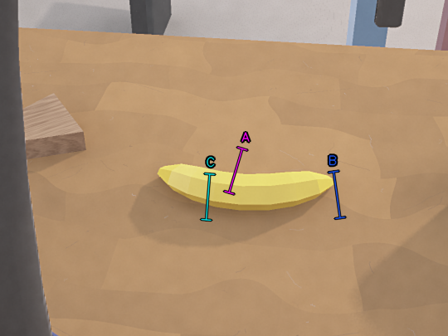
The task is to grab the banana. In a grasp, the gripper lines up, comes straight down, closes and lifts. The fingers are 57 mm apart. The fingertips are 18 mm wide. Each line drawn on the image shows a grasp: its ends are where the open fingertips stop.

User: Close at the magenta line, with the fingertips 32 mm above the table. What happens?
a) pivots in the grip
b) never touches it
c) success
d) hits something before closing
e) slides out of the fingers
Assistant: b
